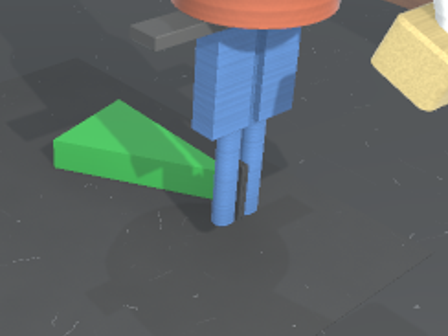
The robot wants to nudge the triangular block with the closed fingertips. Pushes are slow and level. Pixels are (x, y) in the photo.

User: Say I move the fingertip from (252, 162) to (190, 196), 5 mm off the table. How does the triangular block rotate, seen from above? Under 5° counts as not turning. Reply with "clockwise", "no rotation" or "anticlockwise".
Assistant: clockwise
